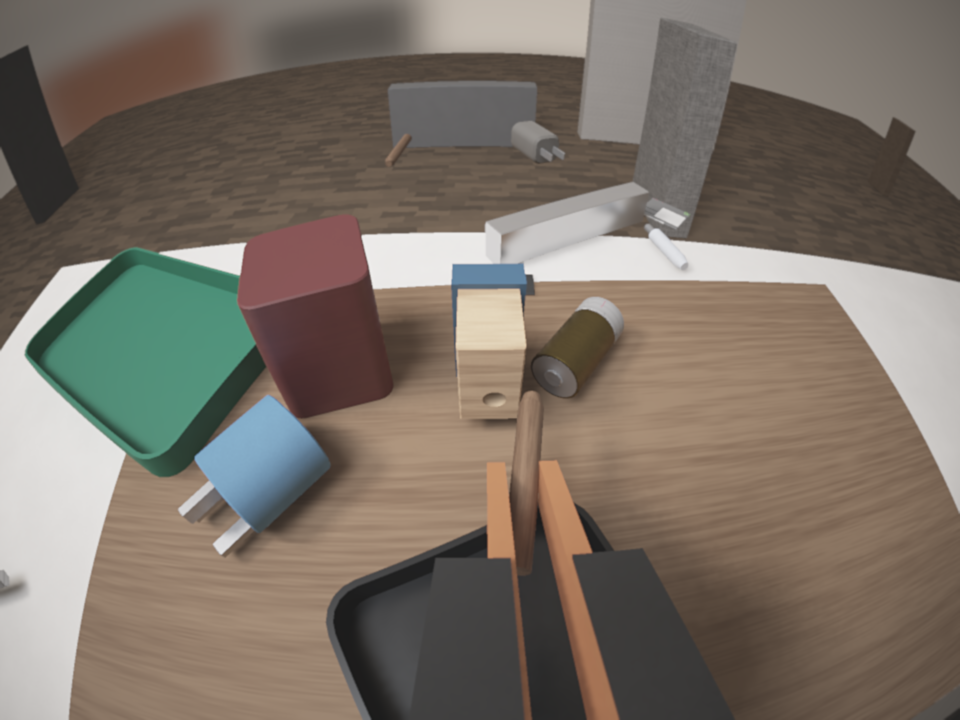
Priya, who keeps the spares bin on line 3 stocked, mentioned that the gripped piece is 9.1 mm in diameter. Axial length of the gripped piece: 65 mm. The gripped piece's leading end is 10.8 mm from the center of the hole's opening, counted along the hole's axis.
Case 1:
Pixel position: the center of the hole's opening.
[494, 399]
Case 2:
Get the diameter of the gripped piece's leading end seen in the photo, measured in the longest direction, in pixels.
17 px
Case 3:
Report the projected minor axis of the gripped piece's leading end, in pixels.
10 px
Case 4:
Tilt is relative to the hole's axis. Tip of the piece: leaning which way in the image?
Right
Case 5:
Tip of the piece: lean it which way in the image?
Left
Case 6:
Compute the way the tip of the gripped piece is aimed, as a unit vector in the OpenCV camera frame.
[0.13, -0.74, 0.66]
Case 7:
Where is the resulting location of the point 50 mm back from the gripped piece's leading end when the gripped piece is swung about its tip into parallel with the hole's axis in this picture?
[544, 526]
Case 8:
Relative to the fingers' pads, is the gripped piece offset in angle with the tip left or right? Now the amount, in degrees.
right, 8°
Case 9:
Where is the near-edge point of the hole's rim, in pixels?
[493, 392]
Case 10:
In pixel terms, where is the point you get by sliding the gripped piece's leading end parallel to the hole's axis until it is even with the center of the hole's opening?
[529, 373]
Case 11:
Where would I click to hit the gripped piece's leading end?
[532, 396]
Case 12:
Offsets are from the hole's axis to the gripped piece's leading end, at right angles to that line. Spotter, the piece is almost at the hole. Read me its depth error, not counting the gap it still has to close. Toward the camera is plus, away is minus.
+15 mm
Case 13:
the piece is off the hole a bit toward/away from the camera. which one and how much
toward, 15 mm
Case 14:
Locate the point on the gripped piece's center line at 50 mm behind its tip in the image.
[520, 525]
